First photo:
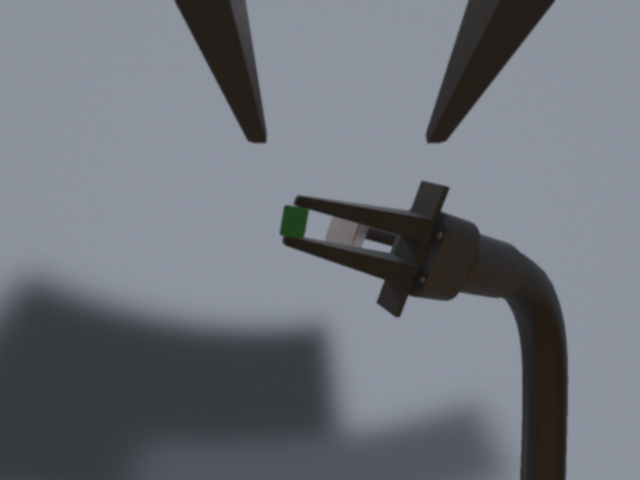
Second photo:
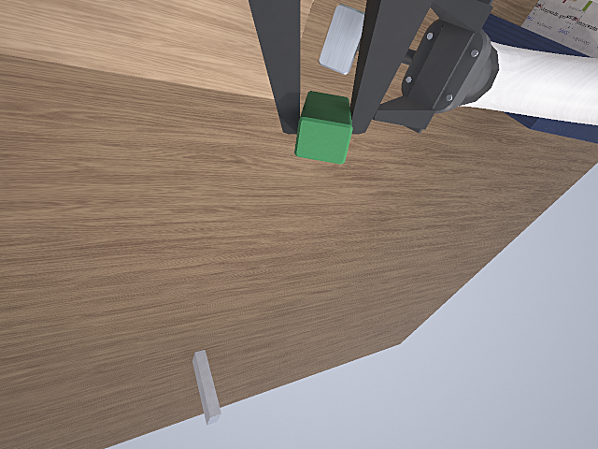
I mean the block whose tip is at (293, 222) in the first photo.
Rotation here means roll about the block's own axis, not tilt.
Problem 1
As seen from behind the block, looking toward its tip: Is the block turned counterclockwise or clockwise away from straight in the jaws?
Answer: Clockwise
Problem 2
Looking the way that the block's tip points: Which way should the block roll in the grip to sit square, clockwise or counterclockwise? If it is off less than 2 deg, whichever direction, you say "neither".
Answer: Counterclockwise
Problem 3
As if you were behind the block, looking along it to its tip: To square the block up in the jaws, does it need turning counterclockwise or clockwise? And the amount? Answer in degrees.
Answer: Counterclockwise, 8 deg
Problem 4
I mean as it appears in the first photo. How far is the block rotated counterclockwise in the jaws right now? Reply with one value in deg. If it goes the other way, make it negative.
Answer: 8
